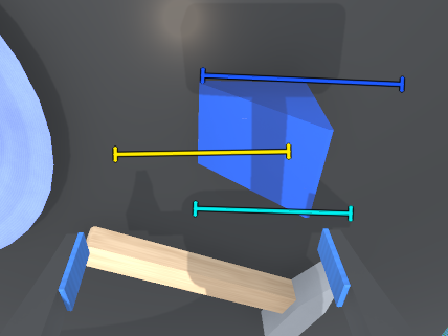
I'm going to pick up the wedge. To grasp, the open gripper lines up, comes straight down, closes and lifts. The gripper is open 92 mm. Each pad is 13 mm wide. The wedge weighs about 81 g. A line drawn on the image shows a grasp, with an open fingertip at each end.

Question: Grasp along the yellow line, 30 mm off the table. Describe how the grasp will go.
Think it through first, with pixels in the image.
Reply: Open fingertips: [115, 154] and [288, 151]
Way in: a finger hits the wedge at [303, 177].
Answer: A finger hits the wedge on the way in.
